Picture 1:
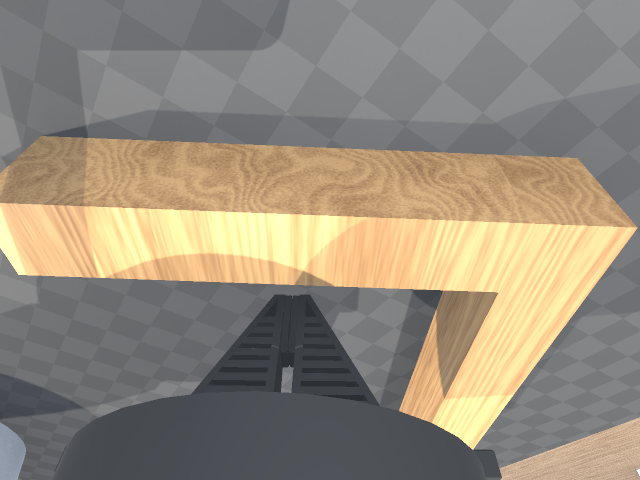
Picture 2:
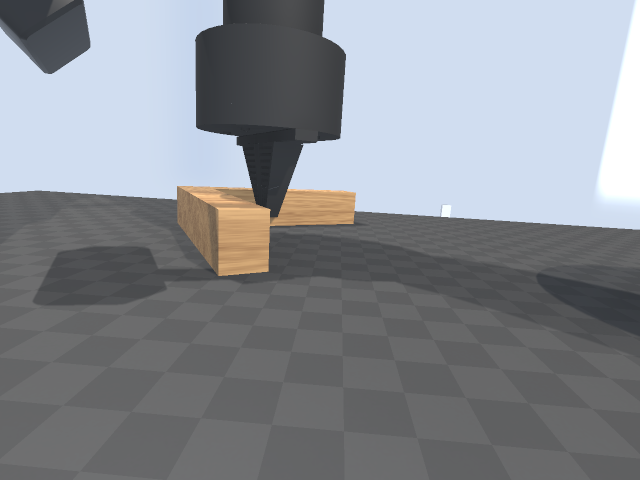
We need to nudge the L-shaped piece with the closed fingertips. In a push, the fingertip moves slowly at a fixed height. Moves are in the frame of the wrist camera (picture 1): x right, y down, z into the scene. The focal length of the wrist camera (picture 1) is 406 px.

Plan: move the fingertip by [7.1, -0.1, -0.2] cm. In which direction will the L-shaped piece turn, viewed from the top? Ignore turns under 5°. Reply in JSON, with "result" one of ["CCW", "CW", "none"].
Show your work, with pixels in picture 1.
The push goes from [293, 303] to [534, 302].
In picture 1, it goes mostly right.
The center of mass is at [395, 303]. Projected to the push's height, it's at [396, 307].
The push's line passes through the center of mass.
Pushing right, through the center of mass, slides it with almost no turn.
Answer: {"result": "none"}
